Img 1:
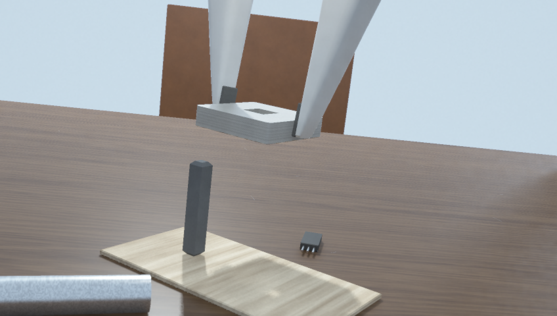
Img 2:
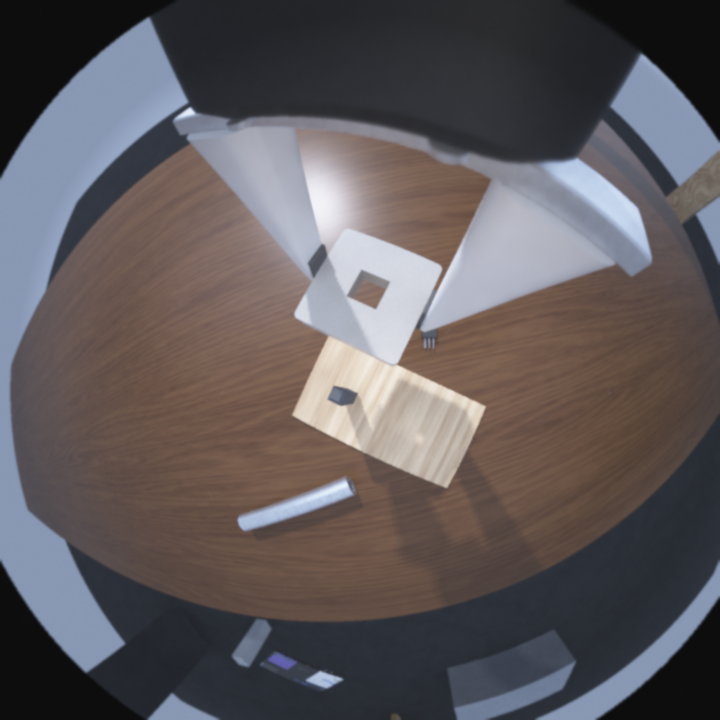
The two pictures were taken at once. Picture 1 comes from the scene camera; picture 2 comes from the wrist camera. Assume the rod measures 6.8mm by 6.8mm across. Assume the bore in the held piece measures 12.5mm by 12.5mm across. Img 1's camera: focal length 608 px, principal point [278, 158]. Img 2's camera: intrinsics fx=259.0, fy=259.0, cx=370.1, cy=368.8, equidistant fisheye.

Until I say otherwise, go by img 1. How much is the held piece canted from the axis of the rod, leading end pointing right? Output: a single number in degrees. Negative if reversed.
0

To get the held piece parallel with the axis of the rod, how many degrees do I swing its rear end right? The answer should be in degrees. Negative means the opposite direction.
0

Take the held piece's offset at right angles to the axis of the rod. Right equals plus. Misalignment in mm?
23.9 mm

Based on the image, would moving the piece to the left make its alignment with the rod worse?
No

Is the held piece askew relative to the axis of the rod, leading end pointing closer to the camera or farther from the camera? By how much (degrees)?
Farther, 1°

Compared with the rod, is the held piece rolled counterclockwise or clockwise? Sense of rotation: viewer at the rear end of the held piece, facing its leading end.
Clockwise

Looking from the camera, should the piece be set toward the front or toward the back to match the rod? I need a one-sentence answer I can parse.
It should be set toward the front.

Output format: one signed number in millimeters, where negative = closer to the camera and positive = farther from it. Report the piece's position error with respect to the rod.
35.5
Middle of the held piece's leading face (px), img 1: [258, 131]
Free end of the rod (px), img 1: [201, 161]
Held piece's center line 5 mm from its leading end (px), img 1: [259, 120]
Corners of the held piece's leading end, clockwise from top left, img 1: [193, 125], [252, 119], [321, 136], [266, 145]
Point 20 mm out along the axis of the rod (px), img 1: [205, 113]
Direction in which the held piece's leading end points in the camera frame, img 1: [-0.12, 0.97, 0.22]
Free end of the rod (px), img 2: [336, 395]
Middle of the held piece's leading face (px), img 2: [370, 297]
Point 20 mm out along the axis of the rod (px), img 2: [324, 395]
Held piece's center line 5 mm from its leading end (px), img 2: [369, 293]
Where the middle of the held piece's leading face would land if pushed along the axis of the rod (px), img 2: [371, 305]
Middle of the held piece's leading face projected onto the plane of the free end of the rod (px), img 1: [256, 150]
